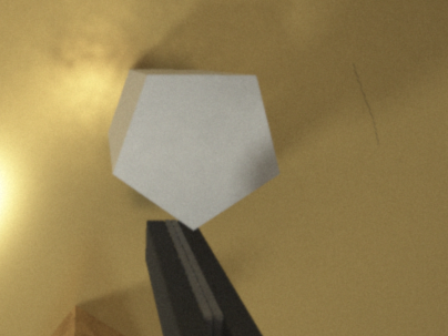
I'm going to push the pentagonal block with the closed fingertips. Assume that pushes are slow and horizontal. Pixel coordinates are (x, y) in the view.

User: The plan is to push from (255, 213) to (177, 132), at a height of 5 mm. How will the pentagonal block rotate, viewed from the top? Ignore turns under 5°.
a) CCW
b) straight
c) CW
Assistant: b
